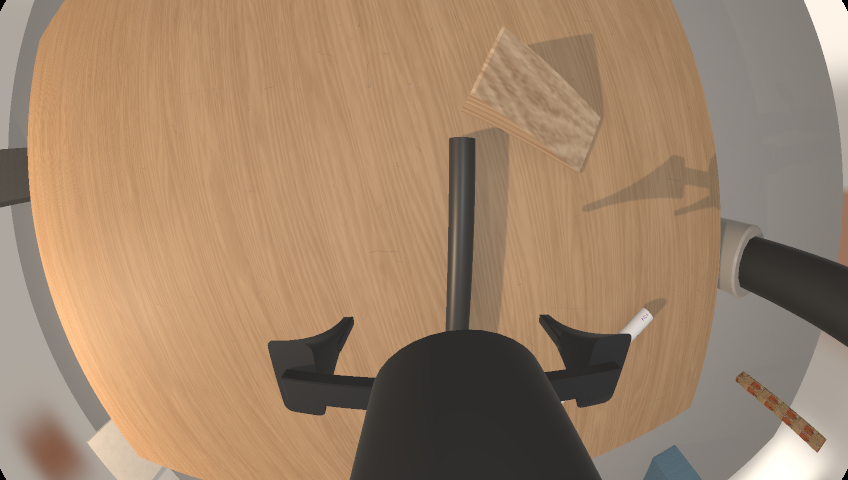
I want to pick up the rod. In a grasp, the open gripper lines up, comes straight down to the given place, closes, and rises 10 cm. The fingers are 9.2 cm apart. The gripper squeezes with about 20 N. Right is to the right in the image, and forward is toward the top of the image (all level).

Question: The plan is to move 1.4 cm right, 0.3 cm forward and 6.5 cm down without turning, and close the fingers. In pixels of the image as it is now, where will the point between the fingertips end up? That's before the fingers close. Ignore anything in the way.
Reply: (462, 273)

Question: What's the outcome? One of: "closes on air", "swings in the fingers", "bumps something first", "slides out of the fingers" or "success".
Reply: closes on air

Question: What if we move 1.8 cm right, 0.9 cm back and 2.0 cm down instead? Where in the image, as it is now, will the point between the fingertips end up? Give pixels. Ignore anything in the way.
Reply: (478, 320)

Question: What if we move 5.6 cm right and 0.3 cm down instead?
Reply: (554, 314)
